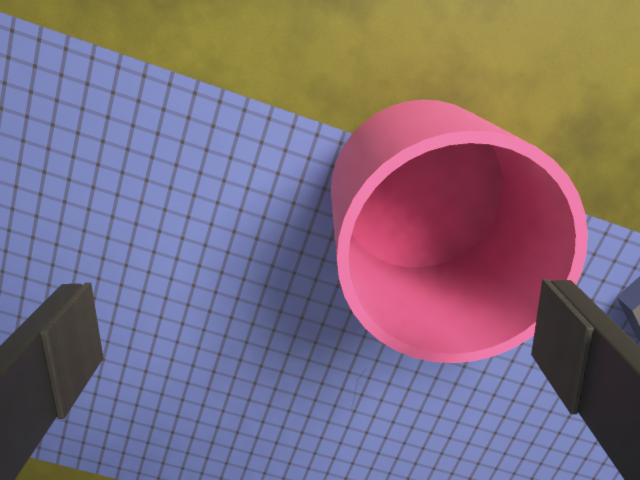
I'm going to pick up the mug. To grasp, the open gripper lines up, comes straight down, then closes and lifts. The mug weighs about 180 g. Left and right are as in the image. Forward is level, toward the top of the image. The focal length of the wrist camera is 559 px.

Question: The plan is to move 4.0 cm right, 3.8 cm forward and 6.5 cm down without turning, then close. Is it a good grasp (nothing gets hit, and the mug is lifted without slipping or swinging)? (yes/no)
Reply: no

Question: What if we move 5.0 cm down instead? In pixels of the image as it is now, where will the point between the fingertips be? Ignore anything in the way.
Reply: (317, 246)

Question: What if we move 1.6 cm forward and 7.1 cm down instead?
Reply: (316, 184)
